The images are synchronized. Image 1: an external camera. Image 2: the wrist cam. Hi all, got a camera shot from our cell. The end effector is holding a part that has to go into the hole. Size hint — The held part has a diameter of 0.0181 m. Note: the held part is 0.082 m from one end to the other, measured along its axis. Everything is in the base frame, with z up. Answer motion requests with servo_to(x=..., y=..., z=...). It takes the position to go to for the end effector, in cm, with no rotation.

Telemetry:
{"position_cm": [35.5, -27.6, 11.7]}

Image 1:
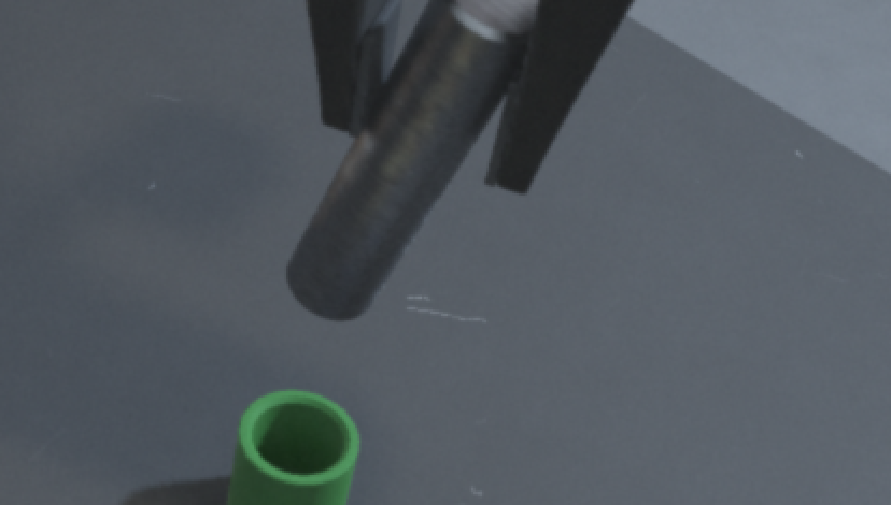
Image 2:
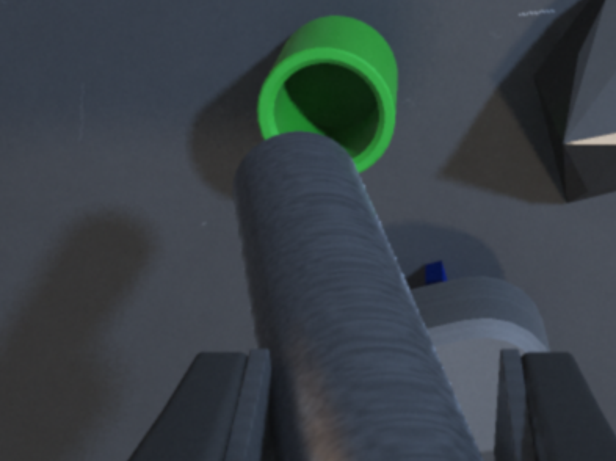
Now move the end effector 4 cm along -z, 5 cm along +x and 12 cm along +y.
servo_to(x=40.5, y=-15.6, z=7.7)
